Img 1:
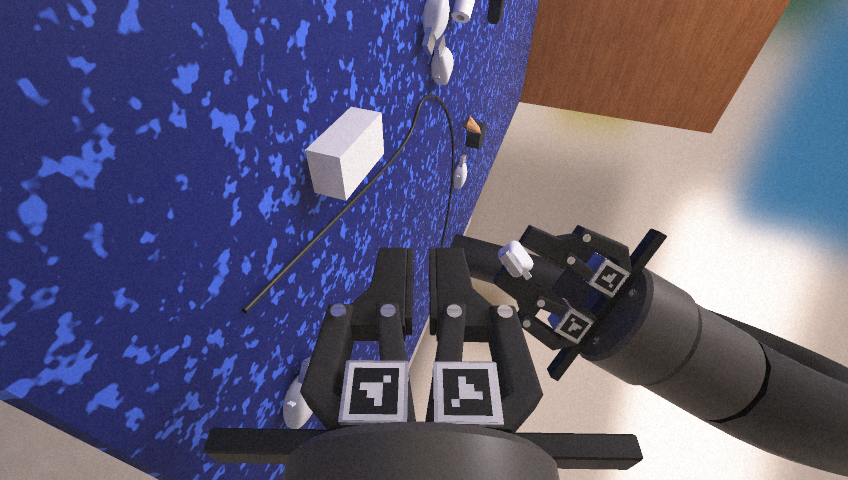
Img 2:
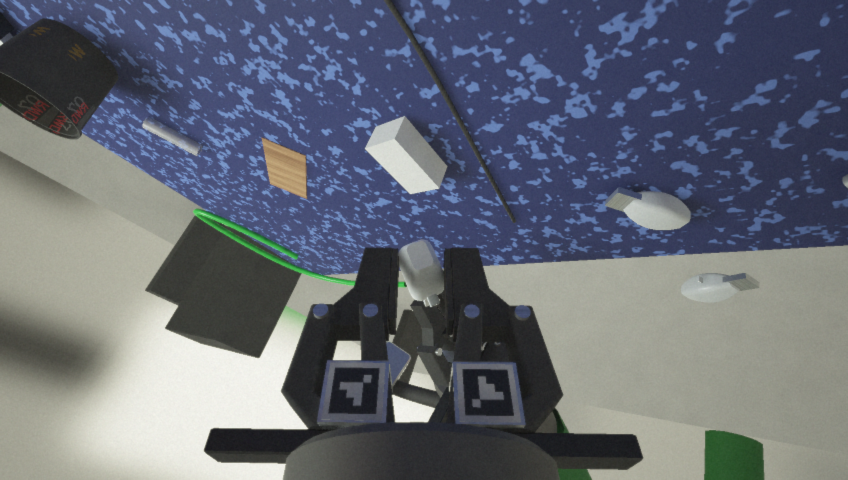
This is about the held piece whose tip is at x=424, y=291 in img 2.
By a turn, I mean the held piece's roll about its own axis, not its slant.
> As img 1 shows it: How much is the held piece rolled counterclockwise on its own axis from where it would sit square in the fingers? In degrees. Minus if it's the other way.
-21.9
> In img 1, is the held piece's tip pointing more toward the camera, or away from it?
toward
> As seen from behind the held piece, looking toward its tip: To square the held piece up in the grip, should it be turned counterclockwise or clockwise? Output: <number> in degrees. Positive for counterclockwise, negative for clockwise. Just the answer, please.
-21.9
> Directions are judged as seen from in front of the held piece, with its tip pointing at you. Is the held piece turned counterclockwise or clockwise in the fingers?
clockwise
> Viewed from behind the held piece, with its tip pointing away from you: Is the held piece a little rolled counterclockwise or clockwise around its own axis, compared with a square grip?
counterclockwise
